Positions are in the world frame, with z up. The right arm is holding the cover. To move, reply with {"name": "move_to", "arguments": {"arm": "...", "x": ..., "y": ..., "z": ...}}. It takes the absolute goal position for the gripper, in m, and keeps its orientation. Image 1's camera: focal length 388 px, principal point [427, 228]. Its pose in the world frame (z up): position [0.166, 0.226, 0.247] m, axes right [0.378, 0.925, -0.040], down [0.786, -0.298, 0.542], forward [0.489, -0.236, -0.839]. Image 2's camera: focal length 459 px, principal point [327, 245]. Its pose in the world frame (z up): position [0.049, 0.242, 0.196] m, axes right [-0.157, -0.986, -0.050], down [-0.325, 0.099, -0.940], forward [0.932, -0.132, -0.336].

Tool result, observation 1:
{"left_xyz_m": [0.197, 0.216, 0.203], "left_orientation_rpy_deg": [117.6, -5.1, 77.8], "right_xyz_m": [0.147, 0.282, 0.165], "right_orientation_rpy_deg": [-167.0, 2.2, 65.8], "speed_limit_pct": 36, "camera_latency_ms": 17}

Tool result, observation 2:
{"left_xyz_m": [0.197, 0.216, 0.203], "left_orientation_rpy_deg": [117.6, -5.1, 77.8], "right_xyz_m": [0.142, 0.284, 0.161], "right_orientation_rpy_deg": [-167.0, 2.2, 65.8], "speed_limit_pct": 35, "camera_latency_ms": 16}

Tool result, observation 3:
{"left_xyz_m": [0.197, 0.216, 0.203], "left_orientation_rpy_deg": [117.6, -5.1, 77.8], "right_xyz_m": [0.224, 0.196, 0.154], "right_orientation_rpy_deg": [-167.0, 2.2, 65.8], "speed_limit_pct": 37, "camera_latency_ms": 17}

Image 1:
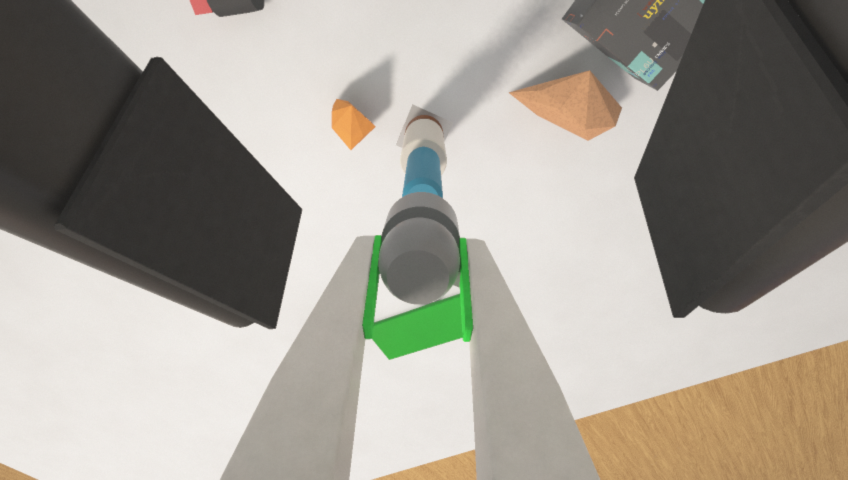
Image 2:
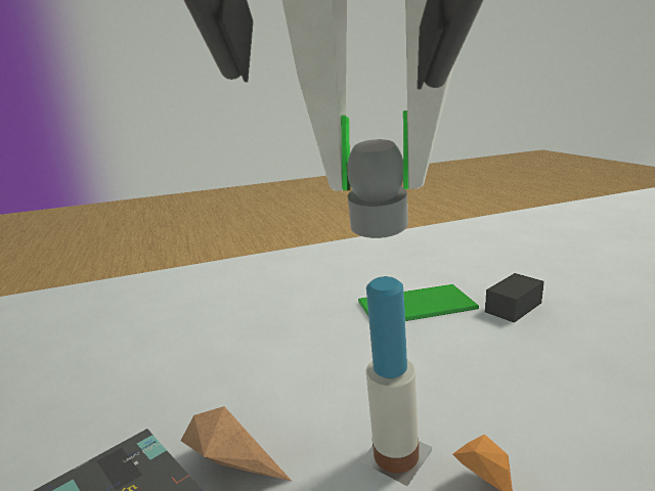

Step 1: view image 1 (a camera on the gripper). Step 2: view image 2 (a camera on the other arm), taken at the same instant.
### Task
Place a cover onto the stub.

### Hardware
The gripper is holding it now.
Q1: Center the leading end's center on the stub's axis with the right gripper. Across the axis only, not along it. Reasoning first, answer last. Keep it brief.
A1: Now at [0.224, 0.196, 0.154]
Move by [0.002, -0.001, 0.000]
x: 0.224 + 0.002 = 0.226
y: 0.196 - 0.001 = 0.195
z: 0.154 + 0.000 = 0.154
Answer: {"name": "move_to", "arguments": {"arm": "right", "x": 0.226, "y": 0.195, "z": 0.154}}
